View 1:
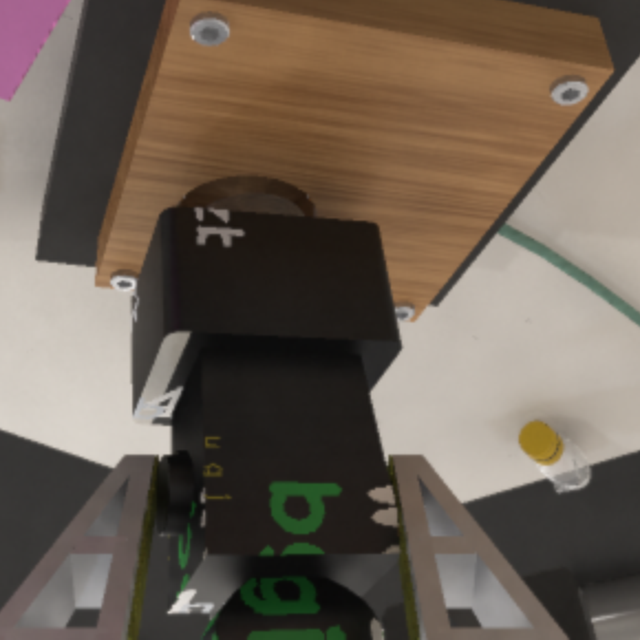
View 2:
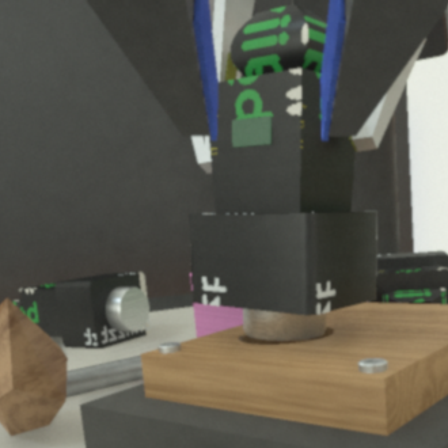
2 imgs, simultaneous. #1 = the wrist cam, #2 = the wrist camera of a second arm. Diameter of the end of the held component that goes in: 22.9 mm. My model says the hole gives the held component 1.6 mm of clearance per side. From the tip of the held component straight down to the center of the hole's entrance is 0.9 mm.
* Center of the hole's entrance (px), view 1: (245, 216)
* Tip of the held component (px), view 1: (247, 226)
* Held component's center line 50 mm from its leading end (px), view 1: (273, 484)
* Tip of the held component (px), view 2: (284, 332)
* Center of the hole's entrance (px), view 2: (286, 334)
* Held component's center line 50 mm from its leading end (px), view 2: (283, 145)
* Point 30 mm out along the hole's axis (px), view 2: (277, 226)
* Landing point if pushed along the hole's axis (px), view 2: (284, 335)
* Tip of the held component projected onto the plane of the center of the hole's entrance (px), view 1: (247, 222)
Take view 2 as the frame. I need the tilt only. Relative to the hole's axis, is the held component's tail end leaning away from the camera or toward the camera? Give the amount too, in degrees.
0 degrees
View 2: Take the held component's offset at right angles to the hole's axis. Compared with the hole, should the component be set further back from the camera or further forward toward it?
Further back
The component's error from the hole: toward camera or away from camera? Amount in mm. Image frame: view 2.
Toward camera, 2.0 mm.
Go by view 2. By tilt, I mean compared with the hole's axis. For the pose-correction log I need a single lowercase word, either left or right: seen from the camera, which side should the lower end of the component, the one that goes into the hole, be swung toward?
right
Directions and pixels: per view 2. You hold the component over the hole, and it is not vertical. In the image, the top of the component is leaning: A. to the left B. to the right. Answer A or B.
B
